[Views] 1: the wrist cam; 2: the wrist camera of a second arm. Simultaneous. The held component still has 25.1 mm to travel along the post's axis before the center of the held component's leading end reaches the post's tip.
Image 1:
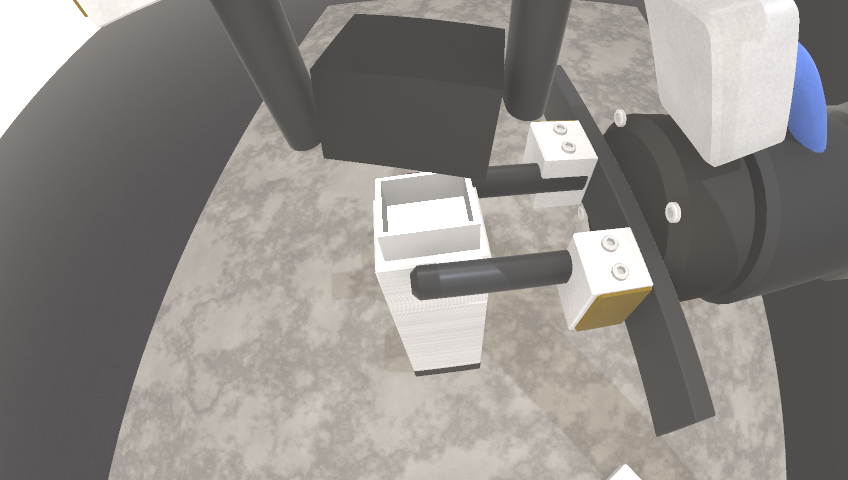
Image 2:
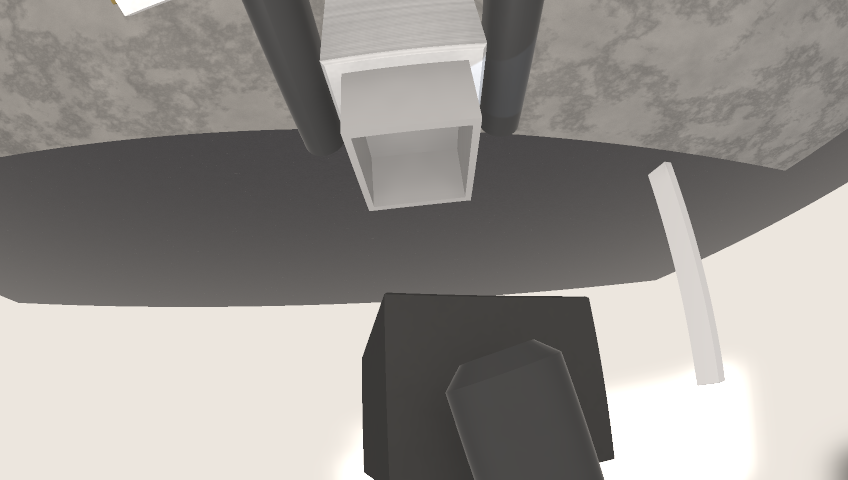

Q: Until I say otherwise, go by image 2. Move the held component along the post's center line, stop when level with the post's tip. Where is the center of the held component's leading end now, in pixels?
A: [435, 170]

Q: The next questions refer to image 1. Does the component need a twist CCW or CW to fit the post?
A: It needs a 15.1° twist CCW.

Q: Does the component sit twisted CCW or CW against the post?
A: It sits twisted 15.1° CW.

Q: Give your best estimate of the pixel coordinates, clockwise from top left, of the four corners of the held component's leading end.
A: [359, 91], [491, 107], [485, 182], [323, 159]

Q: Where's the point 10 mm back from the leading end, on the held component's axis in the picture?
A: [415, 86]

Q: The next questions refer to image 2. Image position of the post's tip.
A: [416, 171]

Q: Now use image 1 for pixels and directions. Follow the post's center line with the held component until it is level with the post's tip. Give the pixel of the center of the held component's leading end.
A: [425, 209]

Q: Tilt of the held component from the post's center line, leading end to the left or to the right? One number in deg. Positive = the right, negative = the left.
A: -7.7

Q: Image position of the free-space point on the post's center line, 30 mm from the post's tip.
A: [411, 100]

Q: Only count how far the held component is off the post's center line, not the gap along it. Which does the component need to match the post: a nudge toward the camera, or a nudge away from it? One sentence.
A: It needs a nudge away from the camera.

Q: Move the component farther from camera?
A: Yes

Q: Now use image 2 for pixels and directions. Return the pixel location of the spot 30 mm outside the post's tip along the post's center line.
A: [438, 372]

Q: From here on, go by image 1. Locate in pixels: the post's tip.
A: [424, 199]

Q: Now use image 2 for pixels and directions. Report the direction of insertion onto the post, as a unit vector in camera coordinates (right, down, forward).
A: [-0.10, -0.93, 0.36]

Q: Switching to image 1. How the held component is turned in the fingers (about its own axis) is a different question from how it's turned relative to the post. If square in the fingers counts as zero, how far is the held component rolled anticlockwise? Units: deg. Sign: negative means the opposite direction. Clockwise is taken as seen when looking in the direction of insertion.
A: -14.9

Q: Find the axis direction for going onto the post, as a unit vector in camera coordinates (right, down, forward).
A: [0.09, 0.56, 0.83]

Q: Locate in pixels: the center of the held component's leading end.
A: [414, 130]

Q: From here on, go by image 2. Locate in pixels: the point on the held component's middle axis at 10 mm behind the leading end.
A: [462, 407]

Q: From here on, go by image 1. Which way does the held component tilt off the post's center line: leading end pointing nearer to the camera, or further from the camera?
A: nearer

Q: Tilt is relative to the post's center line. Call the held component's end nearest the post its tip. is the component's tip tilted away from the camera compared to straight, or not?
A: no

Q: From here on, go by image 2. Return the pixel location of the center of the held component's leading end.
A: [456, 333]
